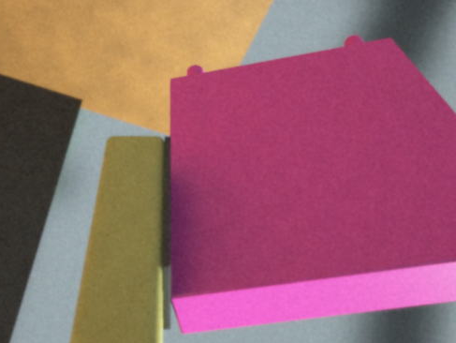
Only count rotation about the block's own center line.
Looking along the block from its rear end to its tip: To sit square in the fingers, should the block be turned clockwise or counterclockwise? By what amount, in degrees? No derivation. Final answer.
Clockwise, 12°
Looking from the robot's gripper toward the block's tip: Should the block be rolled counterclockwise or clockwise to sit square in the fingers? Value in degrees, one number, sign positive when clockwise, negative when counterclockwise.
12
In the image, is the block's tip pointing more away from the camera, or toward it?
Away
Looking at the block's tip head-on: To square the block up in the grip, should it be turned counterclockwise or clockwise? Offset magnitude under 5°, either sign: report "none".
Counterclockwise
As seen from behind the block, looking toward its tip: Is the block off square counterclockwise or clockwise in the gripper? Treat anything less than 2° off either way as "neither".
Counterclockwise
